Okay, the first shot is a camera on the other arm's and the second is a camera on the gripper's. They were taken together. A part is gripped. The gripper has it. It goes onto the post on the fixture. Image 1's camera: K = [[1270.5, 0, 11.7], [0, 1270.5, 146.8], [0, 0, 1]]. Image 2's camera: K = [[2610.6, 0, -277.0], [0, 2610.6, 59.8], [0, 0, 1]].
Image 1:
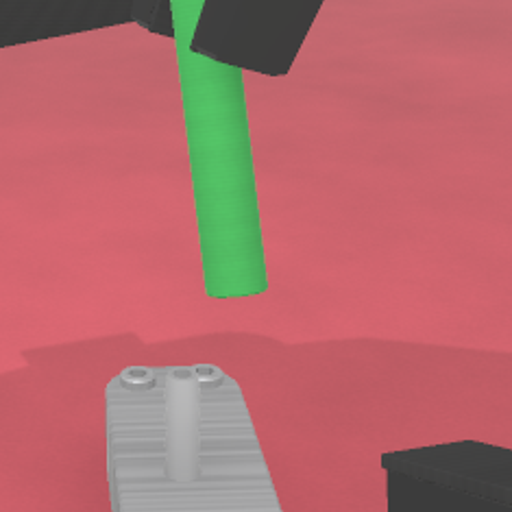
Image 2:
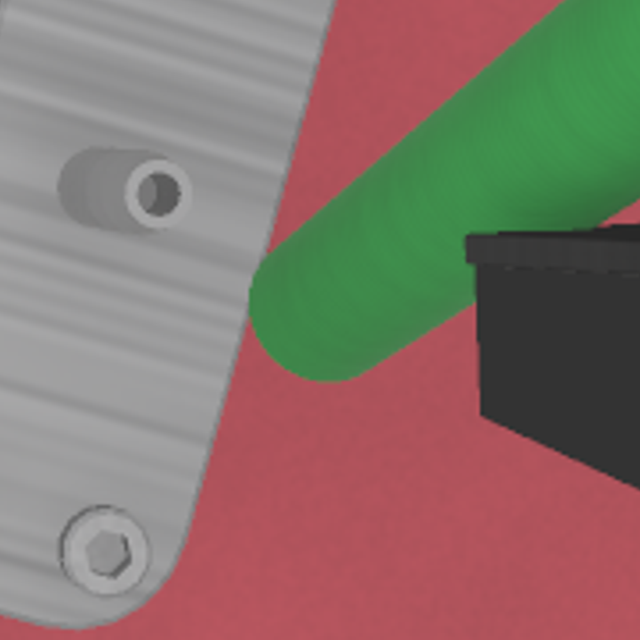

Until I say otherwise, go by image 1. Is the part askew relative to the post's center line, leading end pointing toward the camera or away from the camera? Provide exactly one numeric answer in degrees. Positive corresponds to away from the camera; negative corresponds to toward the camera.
-15
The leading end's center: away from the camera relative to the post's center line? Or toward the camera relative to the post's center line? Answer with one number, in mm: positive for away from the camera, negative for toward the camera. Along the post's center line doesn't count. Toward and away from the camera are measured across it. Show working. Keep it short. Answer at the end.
Image 1: leading end at x=237, y=292, post at x=182, y=373
Image 2: leading end at x=320, y=309, post at x=158, y=194
Let g be the gap along the axis, d the offset away from image 1's camera, and s the offset to the right in image 1
s ≈ 6.8 mm
In image 1 it looks 10.0 mm out along the axis: 0.89 g + 0.46 d - 0.01 s = 10.0
In image 2 it looks 5.0 mm across the axis (down is positive): -0.95 d + 0.31 s = 5.0
Solving: g = 12.9 mm, d = -3.0 mm
Final answer: -3.0
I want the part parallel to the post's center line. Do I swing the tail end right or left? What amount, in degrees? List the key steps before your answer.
Leading end at x=237, y=292
20 mm back along its center line: x=217, y=132
If it were straight, that would be at x=239, y=138
The difference has a component of 21.2 px left
At about 8.36 px/mm, that's 21.2 / 8.36 = 2.5 mm
Its tail end leans asin(2.5 / 20) = 7° that way, so its leading end points right
Final answer: right, 7°
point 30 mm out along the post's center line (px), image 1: x=182, y=153
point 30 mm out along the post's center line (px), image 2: x=336, y=213
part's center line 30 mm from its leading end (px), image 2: x=545, y=143
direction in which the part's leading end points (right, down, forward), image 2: [-0.08, 0.31, 0.95]
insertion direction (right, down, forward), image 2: [-0.10, 0.02, 1.00]
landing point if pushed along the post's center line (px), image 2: x=245, y=293
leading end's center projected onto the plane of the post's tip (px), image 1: x=235, y=386
